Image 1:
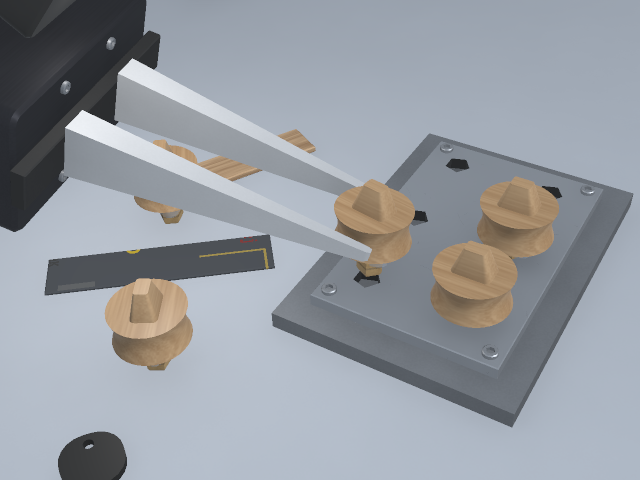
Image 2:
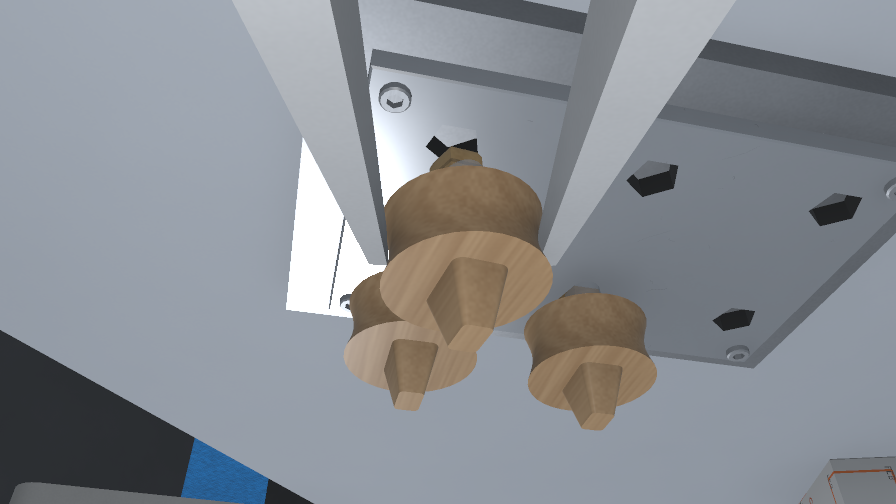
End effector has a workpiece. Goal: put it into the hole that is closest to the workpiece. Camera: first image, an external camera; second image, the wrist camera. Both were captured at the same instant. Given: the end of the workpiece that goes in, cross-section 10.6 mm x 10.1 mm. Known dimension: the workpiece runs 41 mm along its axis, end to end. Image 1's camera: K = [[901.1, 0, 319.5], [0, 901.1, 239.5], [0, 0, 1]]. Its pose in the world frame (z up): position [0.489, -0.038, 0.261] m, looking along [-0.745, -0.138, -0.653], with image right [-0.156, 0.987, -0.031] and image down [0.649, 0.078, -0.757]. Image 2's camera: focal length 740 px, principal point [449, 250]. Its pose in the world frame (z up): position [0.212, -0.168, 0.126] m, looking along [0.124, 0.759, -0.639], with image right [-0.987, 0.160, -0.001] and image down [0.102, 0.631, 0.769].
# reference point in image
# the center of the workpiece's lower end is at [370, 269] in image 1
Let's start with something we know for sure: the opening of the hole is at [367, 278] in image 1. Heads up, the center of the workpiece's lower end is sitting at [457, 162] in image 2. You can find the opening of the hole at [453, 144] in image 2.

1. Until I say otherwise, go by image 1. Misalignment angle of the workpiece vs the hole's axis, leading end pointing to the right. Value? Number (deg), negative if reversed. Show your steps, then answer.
Leading end at [370, 269]
30 mm back along its center line: [374, 209]
If it were straight, that would be at [370, 210]
The difference has a component of 3.9 px to the right
At about 2.66 px/mm, that's 3.9 / 2.66 = 1.5 mm
Its back end leans asin(1.5 / 30) = 3° that way, so its leading end points to the left
So: -3
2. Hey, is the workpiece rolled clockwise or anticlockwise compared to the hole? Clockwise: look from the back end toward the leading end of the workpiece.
clockwise
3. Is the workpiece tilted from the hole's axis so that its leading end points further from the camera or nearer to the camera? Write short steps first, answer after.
Leading end at [370, 269]
30 mm back along its center line: [374, 209]
If it were straight, that would be at [370, 210]
The difference has a component of 1.8 px further from the camera
At about 1.67 px/mm, that's 1.8 / 1.67 = 1.1 mm
Its back end leans asin(1.1 / 30) = 2° that way, so its leading end points nearer to the camera
So: nearer
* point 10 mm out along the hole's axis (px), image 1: [367, 259]
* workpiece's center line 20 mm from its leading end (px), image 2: [463, 241]
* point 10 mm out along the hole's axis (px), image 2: [454, 179]
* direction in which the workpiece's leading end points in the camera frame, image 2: [-0.05, -0.79, 0.61]
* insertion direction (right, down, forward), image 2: [0.00, -0.77, 0.64]
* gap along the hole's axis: 4.3 mm
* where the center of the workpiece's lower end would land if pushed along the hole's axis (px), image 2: [457, 148]
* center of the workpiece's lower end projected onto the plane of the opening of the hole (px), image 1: [370, 277]
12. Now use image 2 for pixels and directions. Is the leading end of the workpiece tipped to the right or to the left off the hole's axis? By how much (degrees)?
3° left
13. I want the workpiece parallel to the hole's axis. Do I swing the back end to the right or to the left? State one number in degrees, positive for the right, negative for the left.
-3
